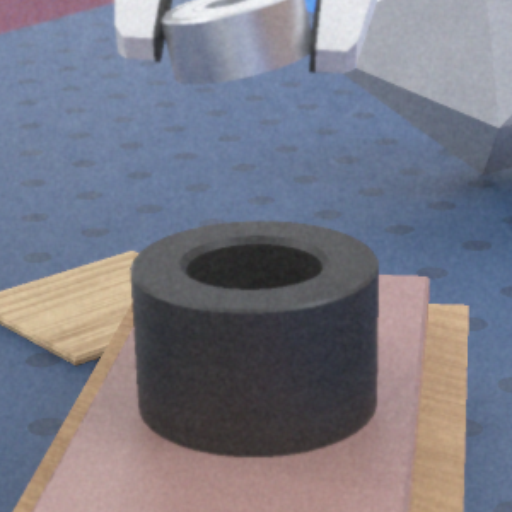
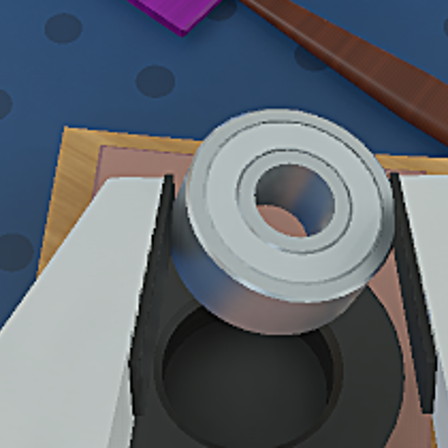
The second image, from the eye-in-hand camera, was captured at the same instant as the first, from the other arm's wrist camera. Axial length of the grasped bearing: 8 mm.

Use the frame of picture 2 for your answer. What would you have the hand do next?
Tilt the grasped bearing's top 11 deg left, pivoting on its lower end. Move the grasped bearing 2.2 mm to the near side. Then slide it straight in.
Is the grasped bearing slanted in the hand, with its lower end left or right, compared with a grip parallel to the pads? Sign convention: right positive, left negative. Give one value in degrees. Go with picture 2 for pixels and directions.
-16
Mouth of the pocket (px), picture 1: [254, 261]
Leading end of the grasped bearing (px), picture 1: [244, 62]
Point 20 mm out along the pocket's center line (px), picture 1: [250, 120]
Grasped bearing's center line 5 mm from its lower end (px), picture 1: [235, 24]
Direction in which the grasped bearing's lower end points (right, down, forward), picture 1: [0.23, 0.90, 0.36]
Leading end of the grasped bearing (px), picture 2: [270, 239]
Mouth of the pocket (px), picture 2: [248, 367]
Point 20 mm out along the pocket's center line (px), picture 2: [259, 297]
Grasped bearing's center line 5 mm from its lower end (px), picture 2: [285, 215]
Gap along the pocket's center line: 28.2 mm
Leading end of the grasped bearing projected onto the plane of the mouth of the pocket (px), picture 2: [252, 349]
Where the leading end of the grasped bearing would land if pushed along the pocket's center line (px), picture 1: [249, 267]
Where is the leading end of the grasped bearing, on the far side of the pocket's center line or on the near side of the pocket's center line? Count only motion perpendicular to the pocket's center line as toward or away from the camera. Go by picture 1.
Near side
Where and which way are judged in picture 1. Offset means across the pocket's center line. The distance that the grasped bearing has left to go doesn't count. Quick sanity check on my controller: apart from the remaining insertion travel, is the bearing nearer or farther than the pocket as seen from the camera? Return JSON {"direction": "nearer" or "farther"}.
{"direction": "nearer"}
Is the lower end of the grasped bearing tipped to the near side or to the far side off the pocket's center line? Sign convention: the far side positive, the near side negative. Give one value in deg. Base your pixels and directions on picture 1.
-2
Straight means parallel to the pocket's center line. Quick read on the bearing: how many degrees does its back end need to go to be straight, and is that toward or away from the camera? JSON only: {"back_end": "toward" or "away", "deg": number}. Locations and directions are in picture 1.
{"back_end": "toward", "deg": 2}
